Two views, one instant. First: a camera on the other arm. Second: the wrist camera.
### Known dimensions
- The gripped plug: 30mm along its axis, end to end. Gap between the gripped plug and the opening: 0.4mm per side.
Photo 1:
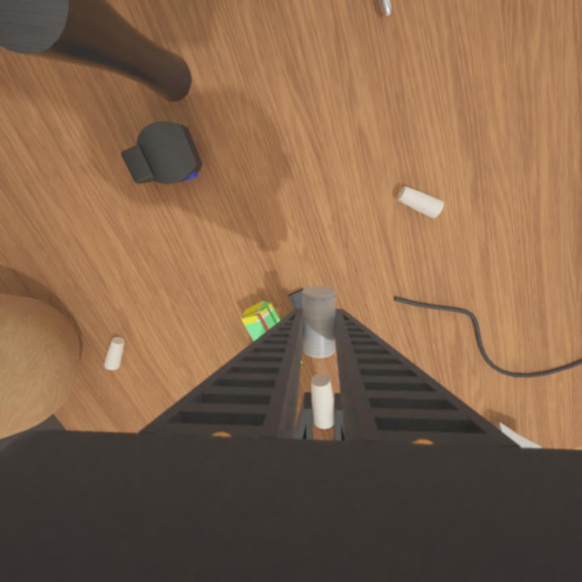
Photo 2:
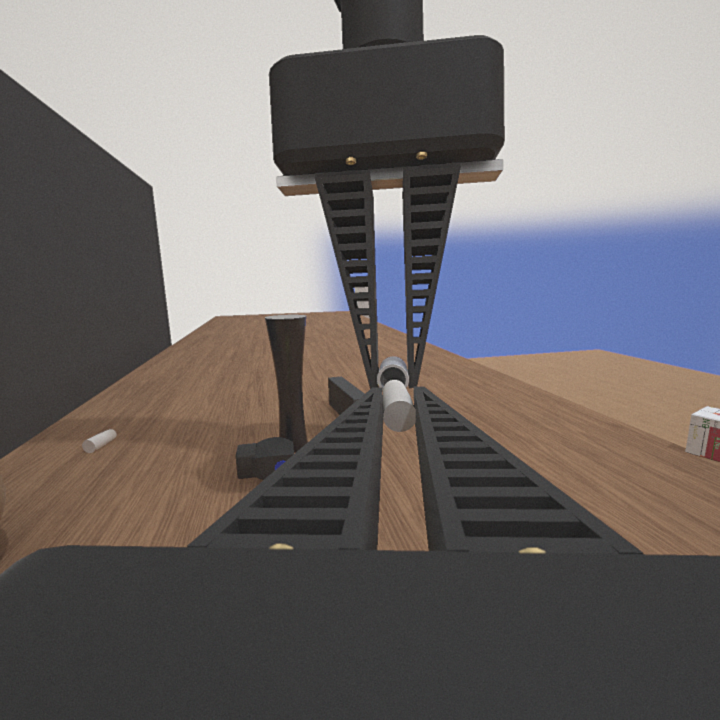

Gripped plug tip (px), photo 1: x=320, y=380
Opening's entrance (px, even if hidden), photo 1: x=319, y=350
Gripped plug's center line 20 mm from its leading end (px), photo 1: x=323, y=406
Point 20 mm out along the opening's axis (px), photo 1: x=319, y=383
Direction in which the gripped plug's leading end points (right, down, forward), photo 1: [-0.12, -0.89, -0.43]
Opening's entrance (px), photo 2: x=392, y=379
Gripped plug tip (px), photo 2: x=394, y=390
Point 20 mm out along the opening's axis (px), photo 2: x=392, y=387
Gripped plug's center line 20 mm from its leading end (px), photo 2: x=397, y=406
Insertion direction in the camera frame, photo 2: [0.09, -0.13, 0.99]
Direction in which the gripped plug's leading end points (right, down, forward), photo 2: [0.01, -0.26, 0.96]
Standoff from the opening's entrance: 19.1 mm
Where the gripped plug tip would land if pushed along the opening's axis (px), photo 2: x=394, y=382
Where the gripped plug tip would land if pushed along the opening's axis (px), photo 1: x=320, y=349
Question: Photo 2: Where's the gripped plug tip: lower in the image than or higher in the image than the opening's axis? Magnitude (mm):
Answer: 1.6 mm lower
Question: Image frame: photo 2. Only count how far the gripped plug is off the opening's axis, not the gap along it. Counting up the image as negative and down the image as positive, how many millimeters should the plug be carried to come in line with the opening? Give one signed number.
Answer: -1.6 mm
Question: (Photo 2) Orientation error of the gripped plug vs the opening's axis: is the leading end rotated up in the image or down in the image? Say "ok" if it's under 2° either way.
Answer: Up
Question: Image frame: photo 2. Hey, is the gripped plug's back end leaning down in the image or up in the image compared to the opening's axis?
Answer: Down
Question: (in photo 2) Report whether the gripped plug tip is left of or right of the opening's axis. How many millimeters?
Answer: 0.8 mm right
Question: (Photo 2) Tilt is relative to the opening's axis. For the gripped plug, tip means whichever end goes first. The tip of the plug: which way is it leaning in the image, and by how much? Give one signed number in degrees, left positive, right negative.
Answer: 5°
